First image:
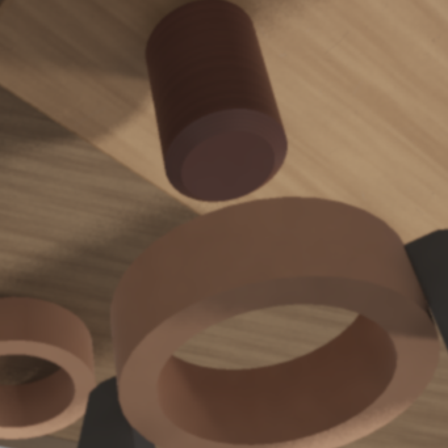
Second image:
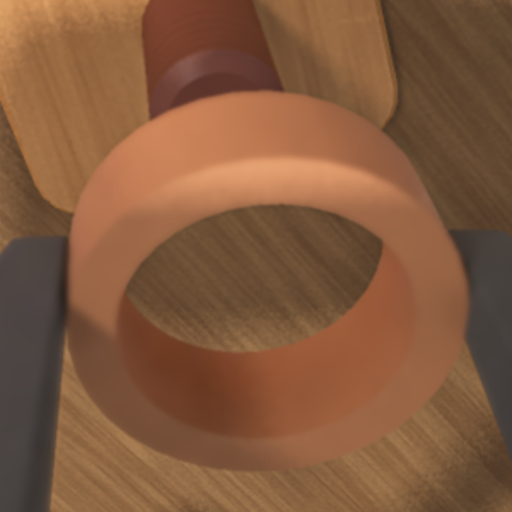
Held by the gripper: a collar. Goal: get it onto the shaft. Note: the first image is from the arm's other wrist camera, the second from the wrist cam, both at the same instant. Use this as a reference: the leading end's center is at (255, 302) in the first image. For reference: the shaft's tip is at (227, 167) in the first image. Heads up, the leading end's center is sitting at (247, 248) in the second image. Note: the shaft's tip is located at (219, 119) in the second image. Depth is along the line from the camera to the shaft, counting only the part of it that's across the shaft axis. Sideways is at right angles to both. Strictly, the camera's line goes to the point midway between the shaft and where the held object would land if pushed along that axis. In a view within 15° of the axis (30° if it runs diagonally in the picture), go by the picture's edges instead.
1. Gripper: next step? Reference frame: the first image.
It's lined up and straight, so slide it straight on.
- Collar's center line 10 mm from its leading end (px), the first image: (270, 368)
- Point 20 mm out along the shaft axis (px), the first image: (252, 275)
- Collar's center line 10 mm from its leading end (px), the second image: (262, 315)
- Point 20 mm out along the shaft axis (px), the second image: (239, 214)
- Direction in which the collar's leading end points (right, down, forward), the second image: [0.03, -0.48, 0.88]
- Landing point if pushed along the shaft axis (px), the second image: (220, 124)
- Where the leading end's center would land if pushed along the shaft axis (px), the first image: (224, 164)
